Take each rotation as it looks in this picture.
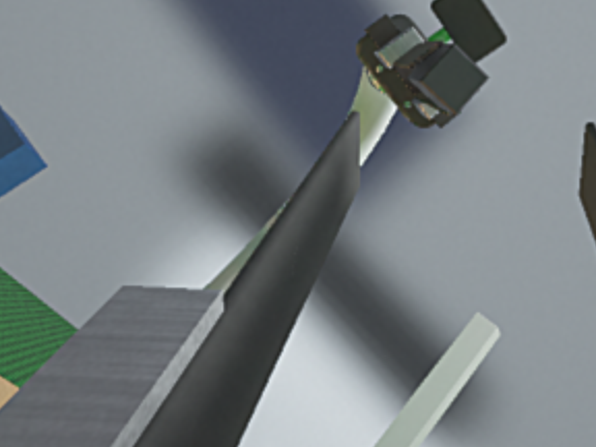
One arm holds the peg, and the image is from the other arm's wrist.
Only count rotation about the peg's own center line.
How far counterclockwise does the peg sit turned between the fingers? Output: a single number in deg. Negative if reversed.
+9.9
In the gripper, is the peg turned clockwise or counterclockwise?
counterclockwise
